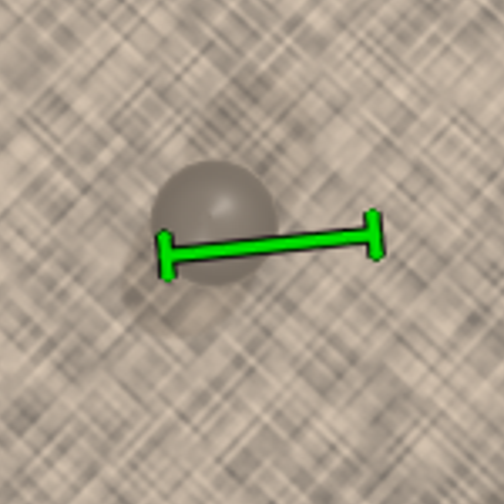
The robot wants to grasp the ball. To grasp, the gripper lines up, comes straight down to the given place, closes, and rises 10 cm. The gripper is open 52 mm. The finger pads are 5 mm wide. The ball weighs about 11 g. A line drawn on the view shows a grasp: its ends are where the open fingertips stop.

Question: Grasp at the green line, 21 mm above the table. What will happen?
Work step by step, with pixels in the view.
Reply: Open fingertips: [166, 256] and [374, 234]
Way in: a finger hits the ball at [161, 244].
Answer: A finger hits the ball on the way in.
